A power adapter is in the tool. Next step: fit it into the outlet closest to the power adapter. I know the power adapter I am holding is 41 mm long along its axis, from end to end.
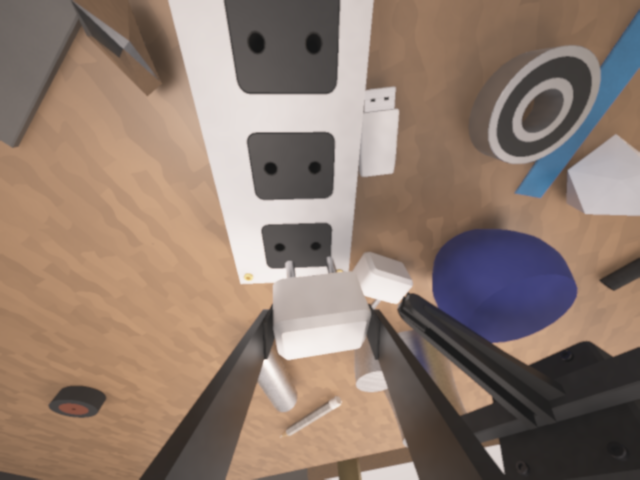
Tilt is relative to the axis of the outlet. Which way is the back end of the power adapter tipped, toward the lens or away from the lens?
Away from the lens
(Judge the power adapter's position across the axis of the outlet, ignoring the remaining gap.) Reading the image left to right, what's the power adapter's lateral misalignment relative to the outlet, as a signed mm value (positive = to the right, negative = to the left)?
+5.8 mm
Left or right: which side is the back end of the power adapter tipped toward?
Right
